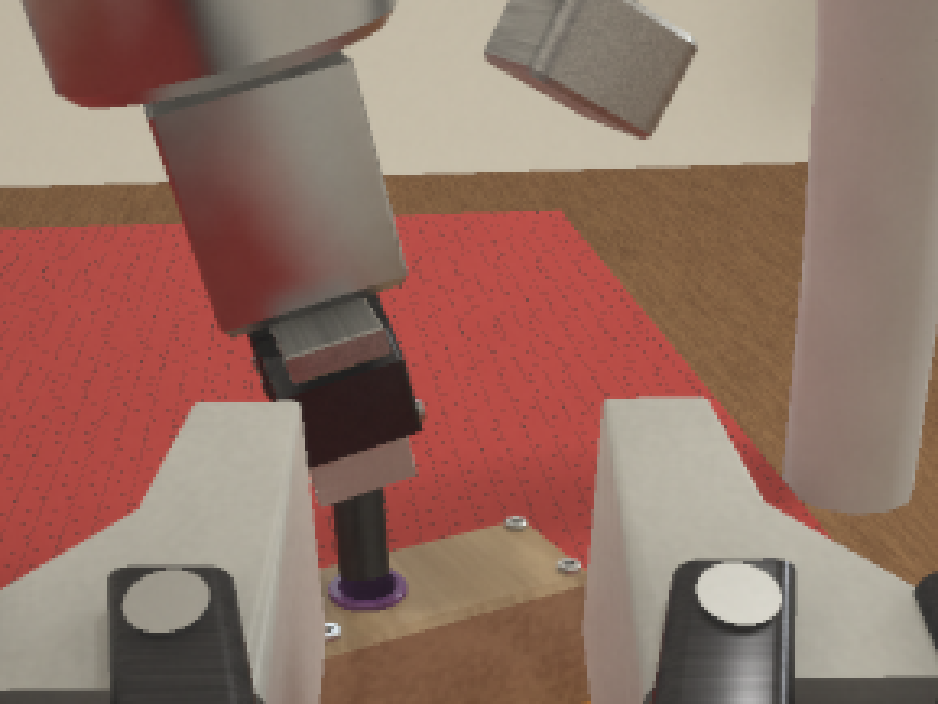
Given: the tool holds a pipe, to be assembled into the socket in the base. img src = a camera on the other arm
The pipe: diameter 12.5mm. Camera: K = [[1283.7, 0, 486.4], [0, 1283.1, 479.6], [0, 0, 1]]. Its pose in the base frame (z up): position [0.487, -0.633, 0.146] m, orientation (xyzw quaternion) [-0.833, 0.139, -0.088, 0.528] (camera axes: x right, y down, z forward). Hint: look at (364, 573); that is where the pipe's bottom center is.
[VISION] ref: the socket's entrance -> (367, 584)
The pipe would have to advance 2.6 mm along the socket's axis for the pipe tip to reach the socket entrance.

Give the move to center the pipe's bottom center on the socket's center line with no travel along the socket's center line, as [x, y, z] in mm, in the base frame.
[0.4, -1.0, 0.0]
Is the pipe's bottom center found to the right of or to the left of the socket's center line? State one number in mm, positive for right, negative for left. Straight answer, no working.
-0.6
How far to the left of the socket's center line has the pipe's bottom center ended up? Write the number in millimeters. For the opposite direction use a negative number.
0.6
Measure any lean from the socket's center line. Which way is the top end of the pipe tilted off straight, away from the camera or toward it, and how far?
Away from the camera, 14.8 degrees
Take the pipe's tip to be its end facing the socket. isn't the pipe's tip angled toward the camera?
yes
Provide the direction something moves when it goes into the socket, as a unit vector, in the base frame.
[0.00, 0.00, -1.00]
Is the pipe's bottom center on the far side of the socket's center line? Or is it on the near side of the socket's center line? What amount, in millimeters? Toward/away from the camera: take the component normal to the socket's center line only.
far side, 0.9 mm
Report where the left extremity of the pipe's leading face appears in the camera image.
(338, 575)
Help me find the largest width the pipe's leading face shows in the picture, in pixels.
52 px
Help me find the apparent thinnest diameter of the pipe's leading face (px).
13 px
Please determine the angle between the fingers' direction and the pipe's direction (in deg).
20.0 degrees
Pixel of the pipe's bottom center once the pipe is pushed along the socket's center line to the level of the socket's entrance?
(365, 583)
